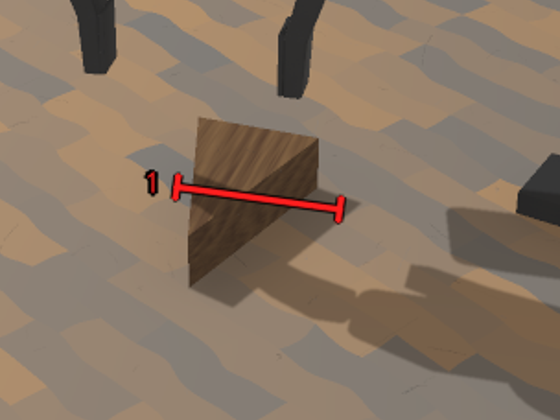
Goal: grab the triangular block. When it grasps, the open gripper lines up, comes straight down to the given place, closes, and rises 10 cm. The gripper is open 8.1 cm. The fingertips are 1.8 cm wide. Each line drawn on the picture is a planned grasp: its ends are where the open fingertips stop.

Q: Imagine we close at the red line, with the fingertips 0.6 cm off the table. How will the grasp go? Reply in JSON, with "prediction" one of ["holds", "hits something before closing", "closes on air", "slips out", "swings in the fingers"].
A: {"prediction": "holds"}
